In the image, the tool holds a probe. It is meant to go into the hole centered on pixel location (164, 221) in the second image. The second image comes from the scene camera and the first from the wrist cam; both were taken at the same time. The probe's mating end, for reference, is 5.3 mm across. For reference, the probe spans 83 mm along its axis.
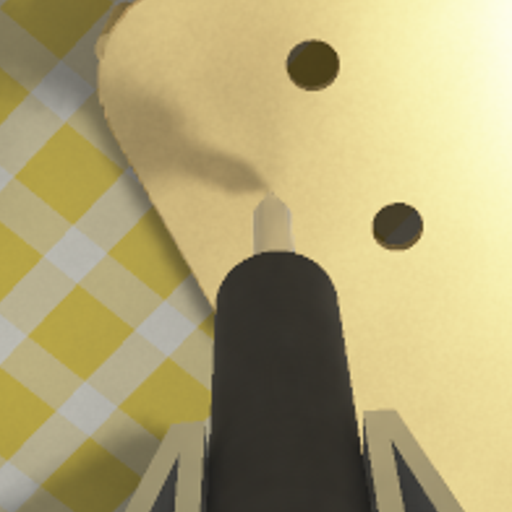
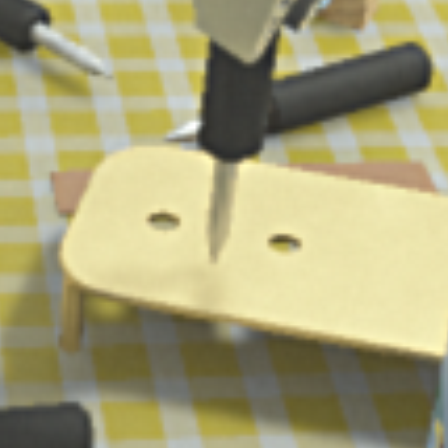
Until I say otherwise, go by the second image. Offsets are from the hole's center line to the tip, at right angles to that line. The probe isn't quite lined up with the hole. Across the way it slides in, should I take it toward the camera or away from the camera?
away

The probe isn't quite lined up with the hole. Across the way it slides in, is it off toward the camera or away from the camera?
toward

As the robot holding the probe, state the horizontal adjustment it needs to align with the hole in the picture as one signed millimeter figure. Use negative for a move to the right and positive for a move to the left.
+11.6 mm

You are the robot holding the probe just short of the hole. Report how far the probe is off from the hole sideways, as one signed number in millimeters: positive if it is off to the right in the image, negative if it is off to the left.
+11.6 mm

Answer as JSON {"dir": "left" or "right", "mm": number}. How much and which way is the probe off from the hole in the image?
{"dir": "right", "mm": 11.6}
